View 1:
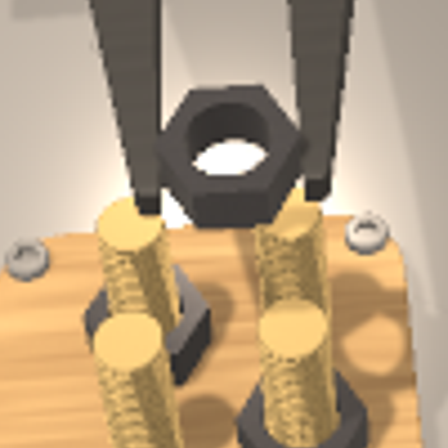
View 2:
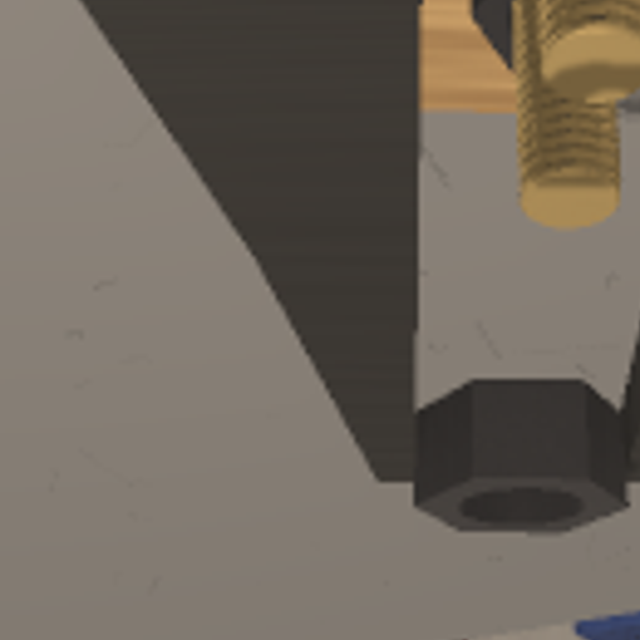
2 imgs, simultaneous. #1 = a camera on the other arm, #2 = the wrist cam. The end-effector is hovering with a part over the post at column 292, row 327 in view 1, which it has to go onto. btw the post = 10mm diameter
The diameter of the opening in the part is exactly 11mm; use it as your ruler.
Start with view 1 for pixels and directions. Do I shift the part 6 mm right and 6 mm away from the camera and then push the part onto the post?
Not yet. That move goes the wrong way. Tilt the part's rear end 5° away from the camera, pivoting on its leading end. Move the part 6 mm right and 6 mm towards the camera. Then guide it straight on.
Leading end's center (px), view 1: (232, 176)
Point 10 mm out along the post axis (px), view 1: (288, 281)
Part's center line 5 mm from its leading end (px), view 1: (229, 154)
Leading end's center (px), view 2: (519, 412)
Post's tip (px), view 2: (570, 202)
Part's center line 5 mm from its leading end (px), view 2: (520, 467)
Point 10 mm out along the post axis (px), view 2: (574, 297)
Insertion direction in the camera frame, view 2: [-0.02, -0.97, 0.26]
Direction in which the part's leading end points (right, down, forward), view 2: [-0.02, -0.99, 0.17]
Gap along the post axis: 25 mm
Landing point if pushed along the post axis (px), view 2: (513, 162)
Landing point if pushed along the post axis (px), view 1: (246, 293)
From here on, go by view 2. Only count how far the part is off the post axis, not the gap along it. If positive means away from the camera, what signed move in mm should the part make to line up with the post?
+7 mm
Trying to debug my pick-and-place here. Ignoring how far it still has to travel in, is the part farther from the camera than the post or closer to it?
Closer
